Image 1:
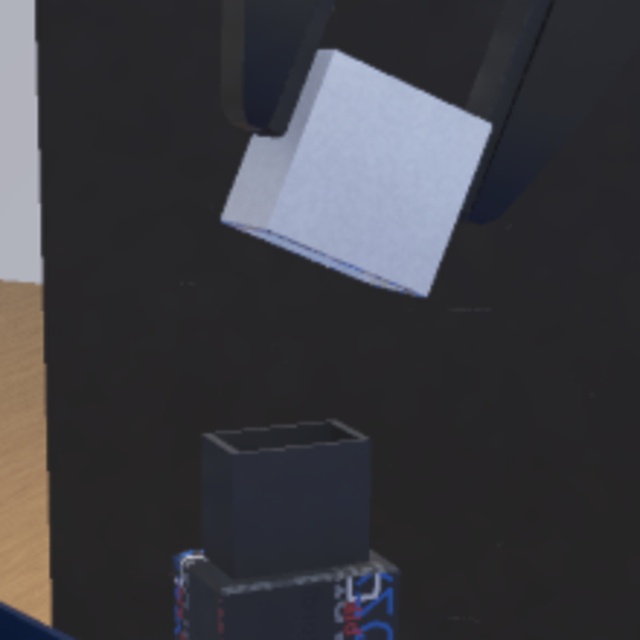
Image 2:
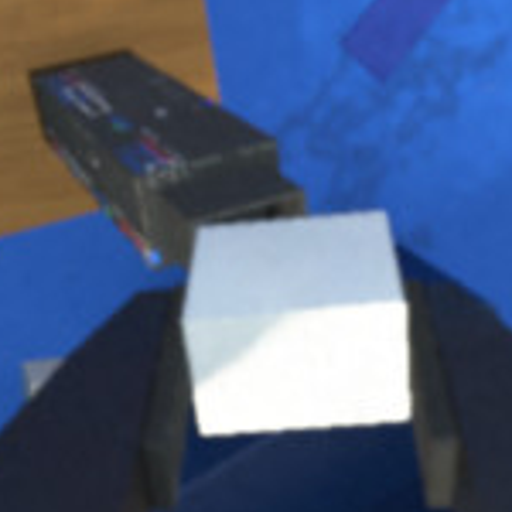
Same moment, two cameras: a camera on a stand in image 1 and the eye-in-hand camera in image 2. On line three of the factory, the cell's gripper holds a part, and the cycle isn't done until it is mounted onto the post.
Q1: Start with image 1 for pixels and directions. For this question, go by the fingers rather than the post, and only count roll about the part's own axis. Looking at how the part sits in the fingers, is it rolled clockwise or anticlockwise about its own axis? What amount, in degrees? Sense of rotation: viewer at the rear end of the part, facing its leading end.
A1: 4 deg anticlockwise
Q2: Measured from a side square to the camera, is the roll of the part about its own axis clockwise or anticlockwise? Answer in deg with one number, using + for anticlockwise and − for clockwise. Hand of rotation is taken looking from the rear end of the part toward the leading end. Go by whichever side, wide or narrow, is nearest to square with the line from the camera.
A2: 25
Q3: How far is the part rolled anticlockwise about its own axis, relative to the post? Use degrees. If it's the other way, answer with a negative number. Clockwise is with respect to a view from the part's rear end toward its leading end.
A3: -1
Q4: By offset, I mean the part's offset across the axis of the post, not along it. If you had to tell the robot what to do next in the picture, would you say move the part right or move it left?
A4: I'd say move it left.
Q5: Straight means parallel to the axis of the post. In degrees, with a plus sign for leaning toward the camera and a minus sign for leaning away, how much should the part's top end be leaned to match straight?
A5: +13°
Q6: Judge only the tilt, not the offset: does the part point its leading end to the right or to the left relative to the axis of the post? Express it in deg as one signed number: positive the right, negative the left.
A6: -21
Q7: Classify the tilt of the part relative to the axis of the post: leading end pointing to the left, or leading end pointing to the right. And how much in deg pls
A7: 21 deg left
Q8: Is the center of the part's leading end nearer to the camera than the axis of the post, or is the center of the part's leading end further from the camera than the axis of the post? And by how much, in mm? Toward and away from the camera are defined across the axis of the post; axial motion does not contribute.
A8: 3 mm nearer
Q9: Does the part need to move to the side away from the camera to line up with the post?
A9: Yes
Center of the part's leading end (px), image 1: x=322, y=259
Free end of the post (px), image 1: x=286, y=436
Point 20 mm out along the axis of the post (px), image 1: x=286, y=280
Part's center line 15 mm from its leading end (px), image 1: x=366, y=144
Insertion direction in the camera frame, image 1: [0.00, 0.97, 0.24]
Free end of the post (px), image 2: x=253, y=238
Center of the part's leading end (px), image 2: x=296, y=271
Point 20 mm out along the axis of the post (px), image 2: x=309, y=286
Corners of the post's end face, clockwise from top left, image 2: x=188, y=221, x=305, y=189, x=313, y=253, x=200, y=287
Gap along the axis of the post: 23 mm
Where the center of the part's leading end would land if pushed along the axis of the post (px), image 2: x=231, y=215
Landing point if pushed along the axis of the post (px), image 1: x=320, y=442
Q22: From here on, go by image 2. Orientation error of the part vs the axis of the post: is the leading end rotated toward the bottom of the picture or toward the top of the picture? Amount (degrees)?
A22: 6 deg up
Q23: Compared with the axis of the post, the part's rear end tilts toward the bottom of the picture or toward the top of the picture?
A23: Down
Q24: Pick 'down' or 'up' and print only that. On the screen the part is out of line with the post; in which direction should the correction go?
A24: down
